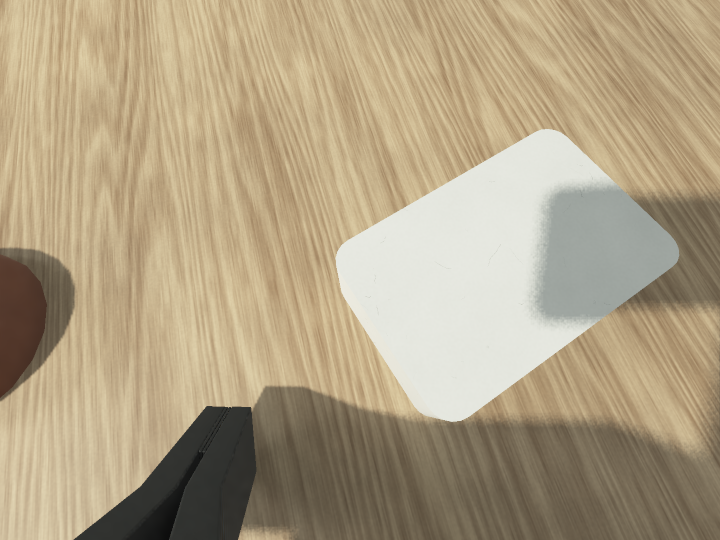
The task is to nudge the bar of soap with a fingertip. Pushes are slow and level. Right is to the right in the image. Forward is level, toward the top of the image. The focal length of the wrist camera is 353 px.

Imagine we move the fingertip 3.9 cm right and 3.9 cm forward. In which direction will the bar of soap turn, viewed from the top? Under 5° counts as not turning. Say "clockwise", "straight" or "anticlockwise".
clockwise

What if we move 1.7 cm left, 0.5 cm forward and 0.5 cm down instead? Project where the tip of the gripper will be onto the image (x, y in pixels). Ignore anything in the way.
(180, 417)
